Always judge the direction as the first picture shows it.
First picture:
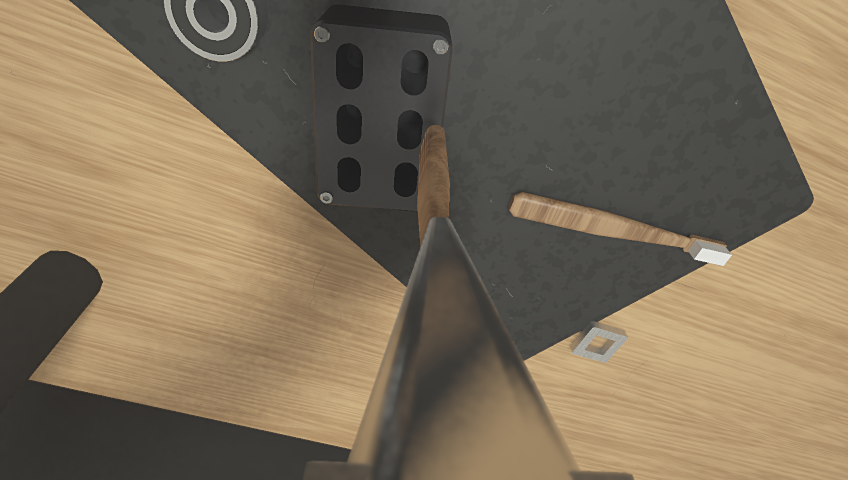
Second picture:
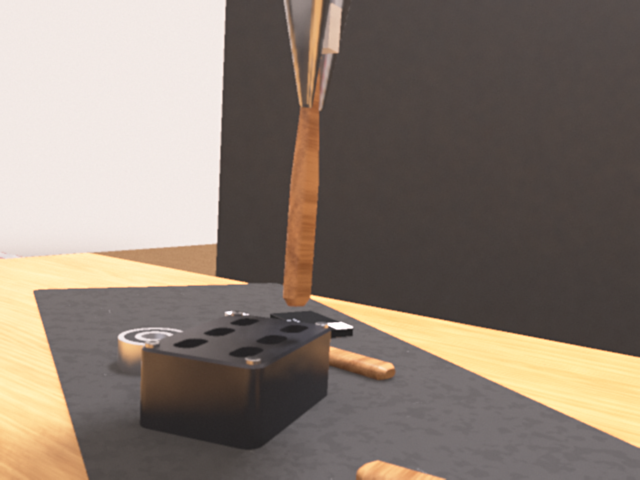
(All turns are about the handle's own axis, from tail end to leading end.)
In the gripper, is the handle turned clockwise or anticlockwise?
Clockwise
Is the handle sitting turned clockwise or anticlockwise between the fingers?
Clockwise
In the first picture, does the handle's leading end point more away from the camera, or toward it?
Away
